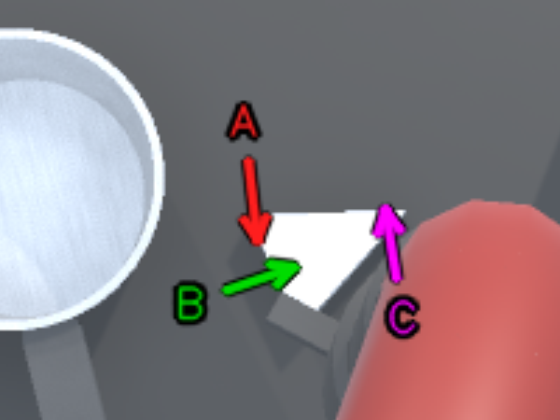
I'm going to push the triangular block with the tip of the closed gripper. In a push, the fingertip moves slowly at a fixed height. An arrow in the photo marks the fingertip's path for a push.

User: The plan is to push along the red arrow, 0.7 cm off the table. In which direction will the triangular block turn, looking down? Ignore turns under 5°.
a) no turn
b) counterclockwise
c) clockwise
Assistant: b
